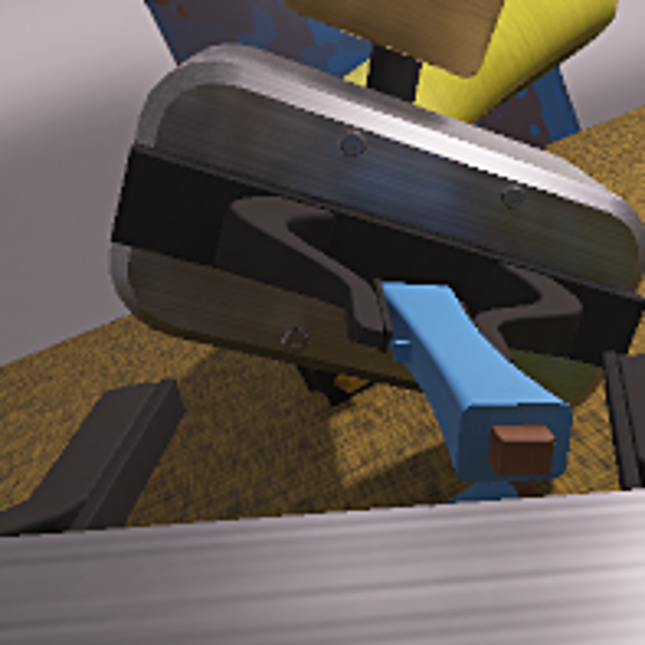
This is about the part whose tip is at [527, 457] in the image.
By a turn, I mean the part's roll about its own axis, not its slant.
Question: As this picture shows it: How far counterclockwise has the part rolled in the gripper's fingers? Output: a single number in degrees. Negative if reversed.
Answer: 12
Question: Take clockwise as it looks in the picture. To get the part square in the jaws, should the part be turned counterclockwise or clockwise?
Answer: clockwise
